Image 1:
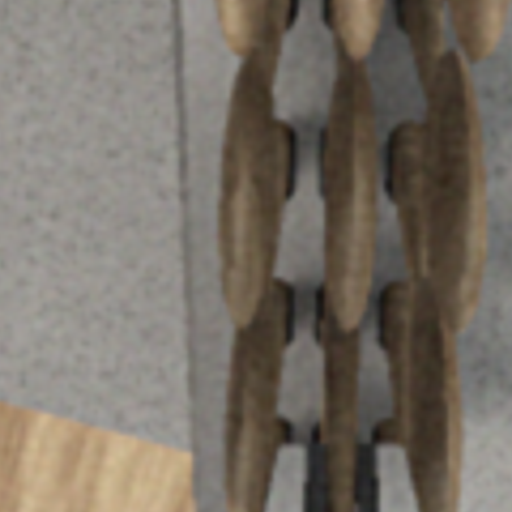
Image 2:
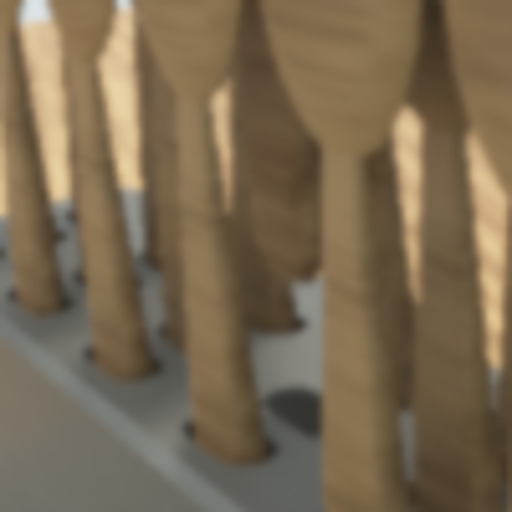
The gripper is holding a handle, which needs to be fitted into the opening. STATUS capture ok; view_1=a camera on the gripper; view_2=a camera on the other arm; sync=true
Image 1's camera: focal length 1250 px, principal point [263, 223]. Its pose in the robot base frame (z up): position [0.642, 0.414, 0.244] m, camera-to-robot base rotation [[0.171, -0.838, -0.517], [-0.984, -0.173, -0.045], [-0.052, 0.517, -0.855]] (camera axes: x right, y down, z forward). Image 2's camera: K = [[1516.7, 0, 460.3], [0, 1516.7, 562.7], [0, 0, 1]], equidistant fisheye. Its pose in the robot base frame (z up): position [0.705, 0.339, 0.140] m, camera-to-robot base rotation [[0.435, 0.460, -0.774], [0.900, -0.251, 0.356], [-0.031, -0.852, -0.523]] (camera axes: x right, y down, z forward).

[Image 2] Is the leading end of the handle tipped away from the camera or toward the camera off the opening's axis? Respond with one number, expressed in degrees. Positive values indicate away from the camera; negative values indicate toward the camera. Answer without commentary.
0
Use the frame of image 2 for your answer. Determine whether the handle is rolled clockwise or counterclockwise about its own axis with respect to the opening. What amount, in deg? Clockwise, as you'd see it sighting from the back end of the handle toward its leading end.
0 degrees
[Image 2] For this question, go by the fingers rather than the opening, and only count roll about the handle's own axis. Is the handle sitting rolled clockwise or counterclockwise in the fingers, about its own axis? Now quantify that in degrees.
clockwise, 2 degrees
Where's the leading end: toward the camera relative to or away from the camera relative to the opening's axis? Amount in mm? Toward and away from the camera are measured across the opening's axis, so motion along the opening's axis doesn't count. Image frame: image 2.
away, 1.2 mm
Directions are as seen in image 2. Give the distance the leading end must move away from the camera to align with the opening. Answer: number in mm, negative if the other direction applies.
-1.2
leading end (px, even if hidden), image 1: [340, 225]
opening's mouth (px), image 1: [341, 163]
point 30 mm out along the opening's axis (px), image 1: [341, 260]
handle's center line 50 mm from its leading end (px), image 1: [341, 437]
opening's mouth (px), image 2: [309, 411]
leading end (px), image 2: [293, 274]
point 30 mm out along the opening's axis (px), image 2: [290, 180]
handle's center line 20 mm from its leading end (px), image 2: [281, 112]
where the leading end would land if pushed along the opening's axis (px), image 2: [304, 408]
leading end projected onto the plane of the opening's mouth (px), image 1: [340, 170]
